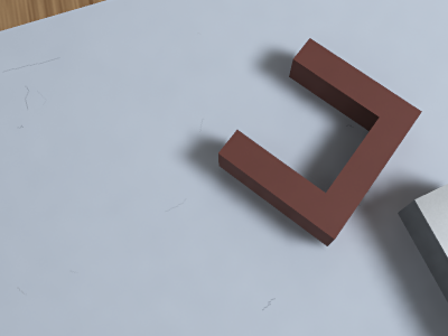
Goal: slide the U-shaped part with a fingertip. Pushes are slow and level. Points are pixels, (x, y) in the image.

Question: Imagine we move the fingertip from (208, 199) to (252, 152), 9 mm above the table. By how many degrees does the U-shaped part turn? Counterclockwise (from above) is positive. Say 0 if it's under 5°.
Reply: -6
